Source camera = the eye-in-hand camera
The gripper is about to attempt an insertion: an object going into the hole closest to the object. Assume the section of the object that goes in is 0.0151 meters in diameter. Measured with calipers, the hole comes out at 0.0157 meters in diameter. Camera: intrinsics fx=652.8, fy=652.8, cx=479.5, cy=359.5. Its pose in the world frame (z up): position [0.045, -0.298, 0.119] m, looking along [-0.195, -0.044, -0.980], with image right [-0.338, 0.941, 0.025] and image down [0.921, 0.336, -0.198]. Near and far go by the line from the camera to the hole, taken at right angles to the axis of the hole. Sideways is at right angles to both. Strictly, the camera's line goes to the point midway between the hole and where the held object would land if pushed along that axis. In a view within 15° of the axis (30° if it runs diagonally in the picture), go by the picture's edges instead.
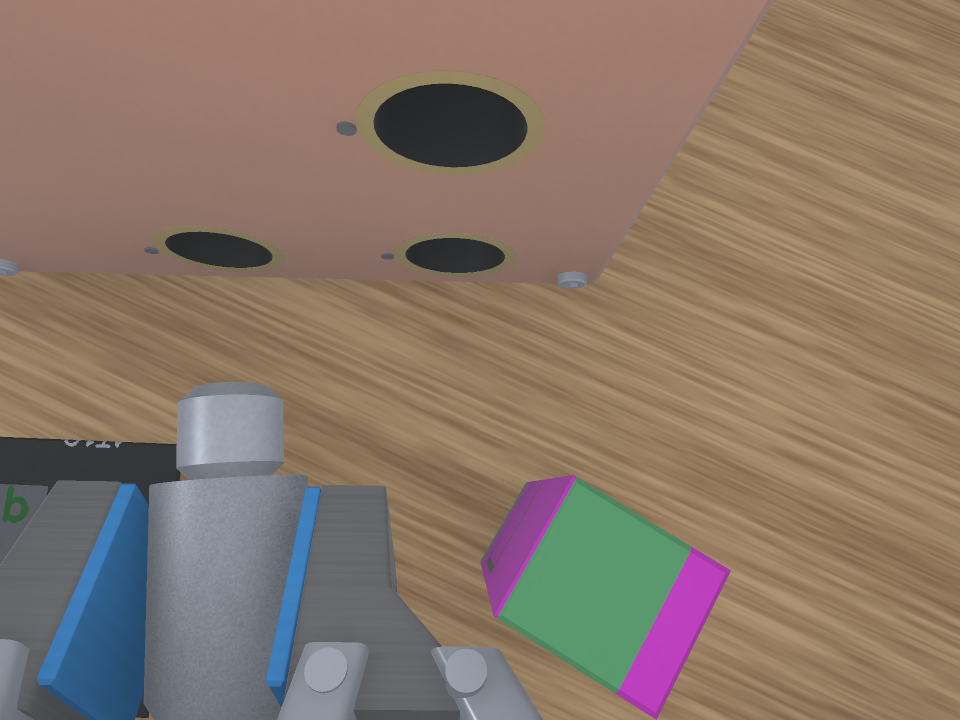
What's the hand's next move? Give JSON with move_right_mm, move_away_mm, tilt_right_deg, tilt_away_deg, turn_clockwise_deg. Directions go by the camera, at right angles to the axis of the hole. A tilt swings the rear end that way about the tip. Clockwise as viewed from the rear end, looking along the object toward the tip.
{"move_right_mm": -3.6, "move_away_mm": -0.6, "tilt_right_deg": -5, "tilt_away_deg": 2, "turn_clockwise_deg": 0}
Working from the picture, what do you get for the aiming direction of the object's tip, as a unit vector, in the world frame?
[-0.91, -0.41, -0.01]
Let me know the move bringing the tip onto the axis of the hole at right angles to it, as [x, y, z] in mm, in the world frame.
[1.0, -2.9, 1.8]
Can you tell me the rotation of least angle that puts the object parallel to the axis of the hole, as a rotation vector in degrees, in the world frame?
[0, 0, -5]
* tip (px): x=231, y=388
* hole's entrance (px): x=220, y=251
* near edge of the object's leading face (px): x=233, y=381
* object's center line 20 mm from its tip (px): x=231, y=522
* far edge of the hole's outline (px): x=219, y=266
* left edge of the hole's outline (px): x=165, y=243
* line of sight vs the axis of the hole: 71°
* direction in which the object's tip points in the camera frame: [-0.08, -0.98, 0.20]
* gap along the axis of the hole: 21.4 mm
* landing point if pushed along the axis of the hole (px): x=244, y=255
